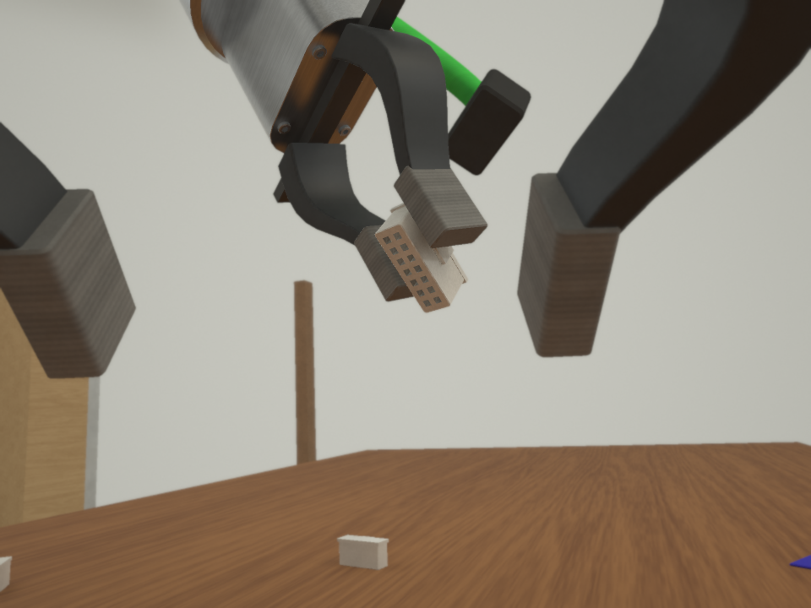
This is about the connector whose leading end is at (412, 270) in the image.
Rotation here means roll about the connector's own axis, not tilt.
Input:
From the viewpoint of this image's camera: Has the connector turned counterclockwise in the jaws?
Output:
No
